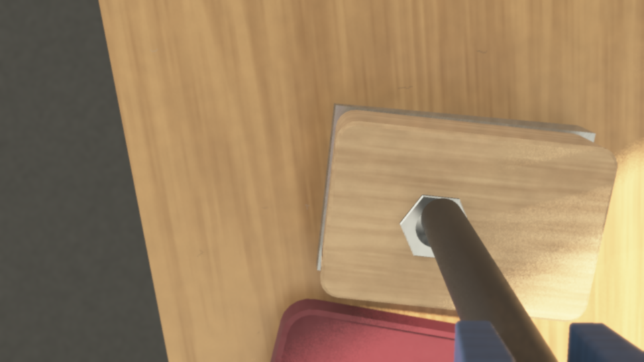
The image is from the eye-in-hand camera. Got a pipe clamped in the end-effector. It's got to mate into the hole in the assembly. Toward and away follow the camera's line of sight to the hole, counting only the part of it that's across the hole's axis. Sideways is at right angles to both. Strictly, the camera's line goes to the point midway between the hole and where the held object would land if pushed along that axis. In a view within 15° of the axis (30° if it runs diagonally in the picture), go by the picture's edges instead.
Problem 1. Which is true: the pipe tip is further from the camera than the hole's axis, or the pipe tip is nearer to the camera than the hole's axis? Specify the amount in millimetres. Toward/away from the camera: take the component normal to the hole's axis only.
Nearer, 6.0 mm
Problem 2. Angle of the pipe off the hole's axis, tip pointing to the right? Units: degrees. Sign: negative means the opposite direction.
0.0
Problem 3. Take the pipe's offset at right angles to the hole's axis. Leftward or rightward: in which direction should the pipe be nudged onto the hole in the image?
Leftward
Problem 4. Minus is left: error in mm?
3.2 mm
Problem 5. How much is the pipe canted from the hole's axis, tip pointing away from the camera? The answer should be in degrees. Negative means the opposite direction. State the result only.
0.0
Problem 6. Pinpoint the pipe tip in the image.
[441, 218]
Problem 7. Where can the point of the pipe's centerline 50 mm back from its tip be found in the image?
[470, 273]
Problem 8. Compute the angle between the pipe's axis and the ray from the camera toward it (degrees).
19.5°
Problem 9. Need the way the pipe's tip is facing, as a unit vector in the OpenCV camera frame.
[0.02, -0.24, 0.97]
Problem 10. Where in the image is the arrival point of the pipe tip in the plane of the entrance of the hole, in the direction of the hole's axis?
[437, 210]
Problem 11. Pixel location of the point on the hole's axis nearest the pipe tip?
[440, 237]
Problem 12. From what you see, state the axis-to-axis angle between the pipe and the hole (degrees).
0.0°
